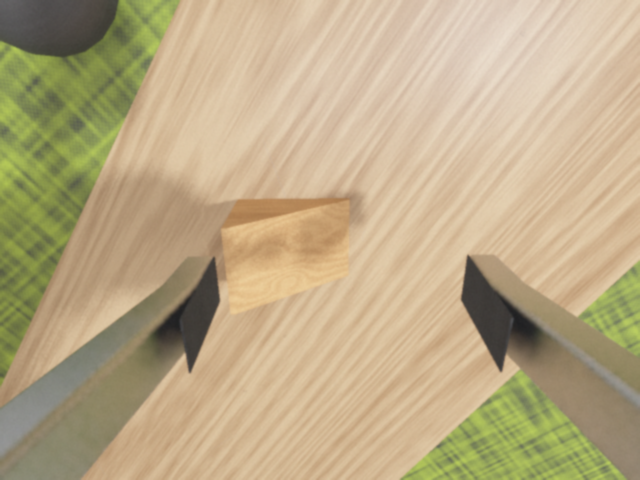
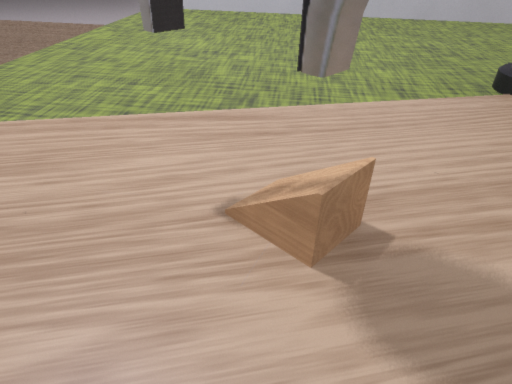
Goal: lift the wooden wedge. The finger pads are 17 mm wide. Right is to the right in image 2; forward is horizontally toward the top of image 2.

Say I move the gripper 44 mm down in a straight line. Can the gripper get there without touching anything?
Yes.
